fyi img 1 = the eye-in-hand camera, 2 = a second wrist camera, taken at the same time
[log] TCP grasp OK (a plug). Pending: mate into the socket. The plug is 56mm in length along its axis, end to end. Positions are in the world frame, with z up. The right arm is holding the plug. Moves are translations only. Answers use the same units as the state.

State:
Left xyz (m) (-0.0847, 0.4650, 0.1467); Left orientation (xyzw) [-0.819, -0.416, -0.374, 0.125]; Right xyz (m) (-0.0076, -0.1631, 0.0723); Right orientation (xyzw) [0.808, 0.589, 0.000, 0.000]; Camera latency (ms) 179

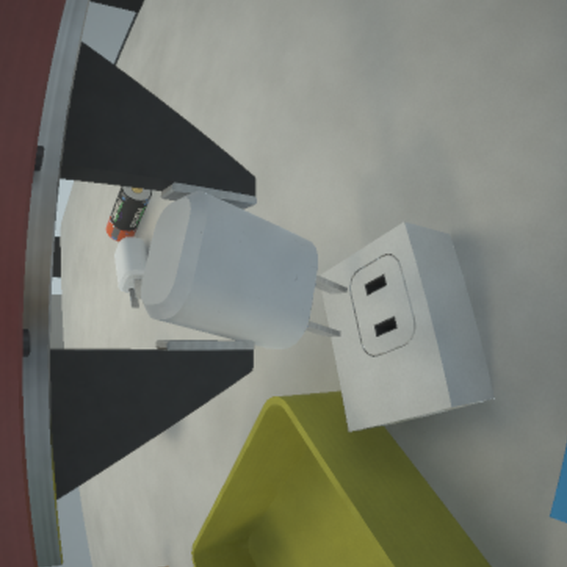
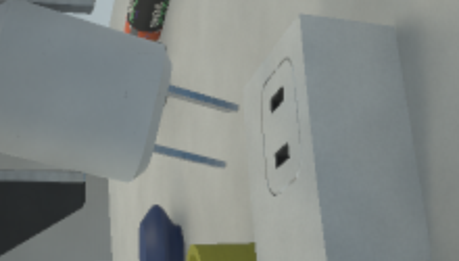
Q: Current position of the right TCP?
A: (-0.0076, -0.1631, 0.0723)
